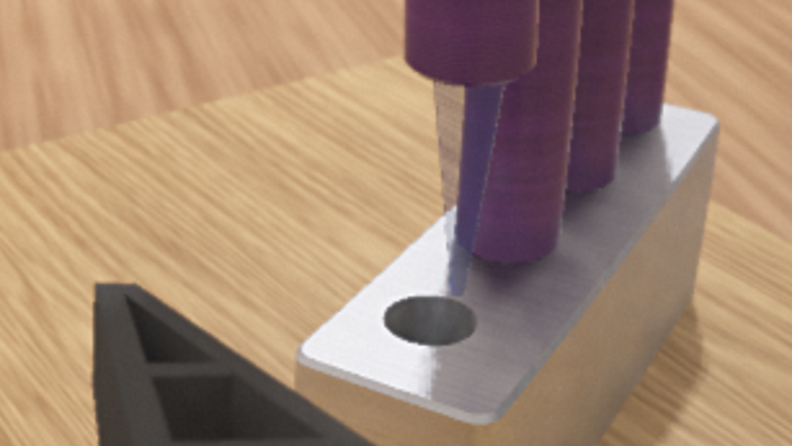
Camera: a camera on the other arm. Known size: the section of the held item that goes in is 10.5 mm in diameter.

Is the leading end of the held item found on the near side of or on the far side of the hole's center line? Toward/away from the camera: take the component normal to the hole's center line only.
Near side
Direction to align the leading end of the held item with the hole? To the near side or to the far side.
Far side
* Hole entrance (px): (430, 319)
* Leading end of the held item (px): (456, 292)
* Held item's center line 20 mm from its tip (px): (464, 169)
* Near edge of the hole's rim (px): (427, 346)
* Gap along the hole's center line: 10 mm
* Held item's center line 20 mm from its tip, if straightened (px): (467, 169)
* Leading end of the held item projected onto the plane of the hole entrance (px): (451, 348)
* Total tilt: 1.1°
